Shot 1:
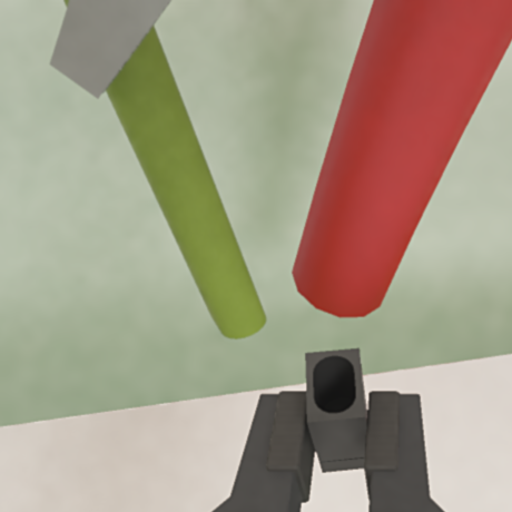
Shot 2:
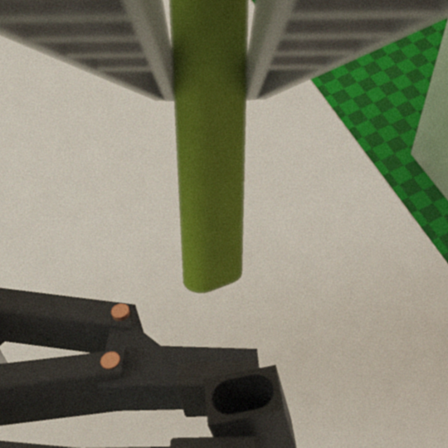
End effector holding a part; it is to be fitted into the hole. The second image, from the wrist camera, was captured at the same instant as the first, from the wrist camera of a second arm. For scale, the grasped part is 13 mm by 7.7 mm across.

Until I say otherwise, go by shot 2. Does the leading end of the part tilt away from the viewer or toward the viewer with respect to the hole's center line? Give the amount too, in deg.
toward, 4°

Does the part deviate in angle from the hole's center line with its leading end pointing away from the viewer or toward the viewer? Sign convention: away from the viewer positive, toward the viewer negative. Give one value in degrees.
-4

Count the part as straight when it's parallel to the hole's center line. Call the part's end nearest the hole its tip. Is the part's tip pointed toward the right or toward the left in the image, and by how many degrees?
Toward the left, 14°

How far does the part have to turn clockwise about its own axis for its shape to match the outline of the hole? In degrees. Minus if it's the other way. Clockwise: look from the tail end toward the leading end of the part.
25

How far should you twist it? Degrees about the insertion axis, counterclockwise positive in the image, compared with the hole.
-25

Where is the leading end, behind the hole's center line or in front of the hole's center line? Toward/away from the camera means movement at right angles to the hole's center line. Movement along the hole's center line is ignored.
behind

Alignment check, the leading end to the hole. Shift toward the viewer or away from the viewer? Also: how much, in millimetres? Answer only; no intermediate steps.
toward, 13.2 mm

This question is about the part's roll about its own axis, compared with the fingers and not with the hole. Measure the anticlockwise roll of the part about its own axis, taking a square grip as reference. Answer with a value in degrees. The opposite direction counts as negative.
28
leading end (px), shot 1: (238, 315)
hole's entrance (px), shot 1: (334, 383)
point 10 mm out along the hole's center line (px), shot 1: (328, 355)
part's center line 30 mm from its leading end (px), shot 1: (162, 138)
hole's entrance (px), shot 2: (242, 394)
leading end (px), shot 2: (212, 276)
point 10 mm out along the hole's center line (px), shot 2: (233, 368)
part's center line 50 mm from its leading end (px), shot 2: (209, 41)
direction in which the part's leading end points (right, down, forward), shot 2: [0.01, 0.83, 0.56]
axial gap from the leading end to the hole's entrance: 23.7 mm
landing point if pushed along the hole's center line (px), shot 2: (236, 342)
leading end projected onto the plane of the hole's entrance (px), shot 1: (266, 390)
